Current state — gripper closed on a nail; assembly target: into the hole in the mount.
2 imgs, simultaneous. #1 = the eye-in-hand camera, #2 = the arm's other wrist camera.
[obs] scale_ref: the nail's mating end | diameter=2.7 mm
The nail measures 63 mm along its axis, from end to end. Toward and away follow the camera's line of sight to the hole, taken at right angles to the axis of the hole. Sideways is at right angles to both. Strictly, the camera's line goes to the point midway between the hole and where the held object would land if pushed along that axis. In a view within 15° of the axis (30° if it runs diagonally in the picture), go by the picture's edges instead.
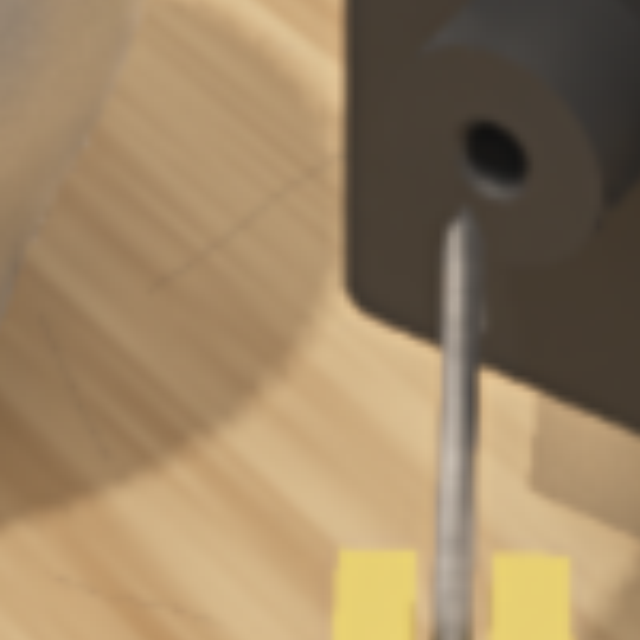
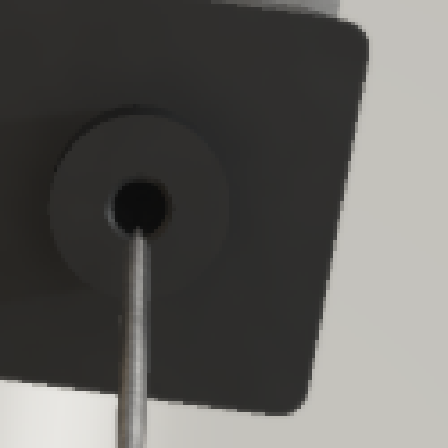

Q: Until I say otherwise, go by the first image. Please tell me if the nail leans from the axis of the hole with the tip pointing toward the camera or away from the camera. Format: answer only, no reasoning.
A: Away

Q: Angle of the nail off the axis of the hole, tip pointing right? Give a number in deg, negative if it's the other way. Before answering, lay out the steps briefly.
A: Tip at (466, 208)
30 mm back along its center line: (456, 489)
If it were straight, that would be at (241, 451)
The difference has a component of 180.9 px right
At about 14.93 px/mm, that's 180.9 / 14.93 = 12.1 mm
Its tail end leans asin(12.1 / 30) = 24° that way, so its tip points left
Answer: -24
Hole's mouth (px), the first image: (491, 159)
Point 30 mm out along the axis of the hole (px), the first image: (273, 393)
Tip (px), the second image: (137, 228)
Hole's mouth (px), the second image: (139, 209)
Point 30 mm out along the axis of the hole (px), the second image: (145, 254)
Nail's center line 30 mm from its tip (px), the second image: (131, 435)
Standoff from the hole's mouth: 5.8 mm
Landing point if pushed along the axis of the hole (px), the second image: (136, 220)
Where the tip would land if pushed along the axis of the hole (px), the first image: (505, 166)

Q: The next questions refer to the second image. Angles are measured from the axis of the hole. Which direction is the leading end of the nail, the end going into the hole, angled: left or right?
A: right
